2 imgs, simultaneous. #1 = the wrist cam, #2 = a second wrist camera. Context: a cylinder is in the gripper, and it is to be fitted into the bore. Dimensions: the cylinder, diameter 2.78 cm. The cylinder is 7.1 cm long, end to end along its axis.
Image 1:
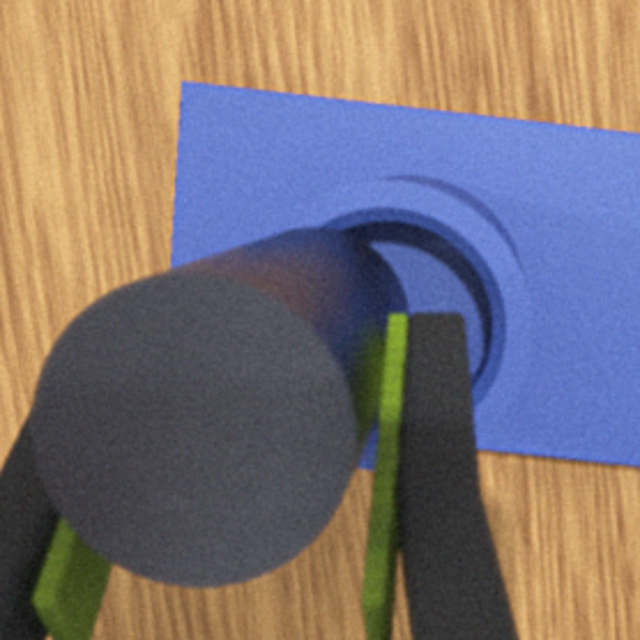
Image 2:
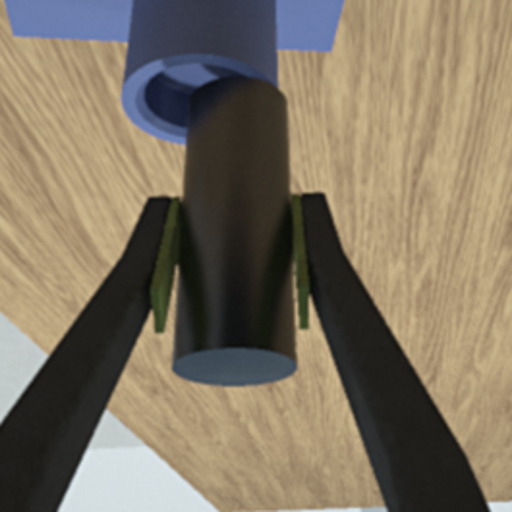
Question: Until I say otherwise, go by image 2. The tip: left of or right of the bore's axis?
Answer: Right
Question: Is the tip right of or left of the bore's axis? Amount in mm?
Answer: Right, 10.3 mm
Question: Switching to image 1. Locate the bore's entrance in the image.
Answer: (386, 329)
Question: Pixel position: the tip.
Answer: (315, 321)
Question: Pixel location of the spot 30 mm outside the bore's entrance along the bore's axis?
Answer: (363, 365)
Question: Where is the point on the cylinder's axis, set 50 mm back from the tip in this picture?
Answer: (245, 386)
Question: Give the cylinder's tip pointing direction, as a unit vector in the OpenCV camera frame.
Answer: [-0.01, -0.18, 0.98]
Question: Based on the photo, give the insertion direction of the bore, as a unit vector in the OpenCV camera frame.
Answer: [0.00, -0.18, 0.98]
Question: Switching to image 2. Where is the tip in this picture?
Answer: (238, 106)
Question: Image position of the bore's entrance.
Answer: (200, 104)
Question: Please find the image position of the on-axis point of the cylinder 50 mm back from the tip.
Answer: (235, 277)
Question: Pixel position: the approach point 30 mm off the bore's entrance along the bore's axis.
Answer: (196, 200)
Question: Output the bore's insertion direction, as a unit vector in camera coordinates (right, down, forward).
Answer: [-0.02, -0.79, 0.61]
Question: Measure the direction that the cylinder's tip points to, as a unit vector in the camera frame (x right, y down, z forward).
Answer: [-0.02, -0.80, 0.60]
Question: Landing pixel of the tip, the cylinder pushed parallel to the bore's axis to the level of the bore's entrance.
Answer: (238, 105)
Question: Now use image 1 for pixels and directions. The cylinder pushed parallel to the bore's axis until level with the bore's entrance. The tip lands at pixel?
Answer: (315, 321)
